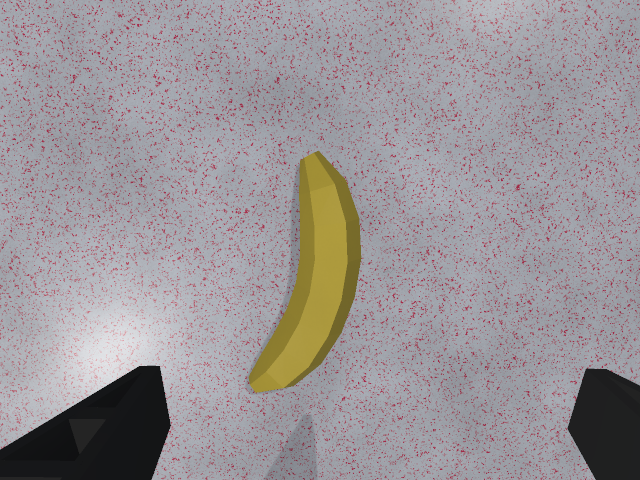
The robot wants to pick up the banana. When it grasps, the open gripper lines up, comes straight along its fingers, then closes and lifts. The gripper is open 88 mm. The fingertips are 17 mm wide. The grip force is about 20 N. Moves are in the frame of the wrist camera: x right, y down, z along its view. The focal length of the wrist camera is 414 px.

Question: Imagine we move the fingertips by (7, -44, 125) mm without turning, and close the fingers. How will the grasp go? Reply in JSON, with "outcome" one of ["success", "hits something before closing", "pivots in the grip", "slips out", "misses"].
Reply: {"outcome": "success"}
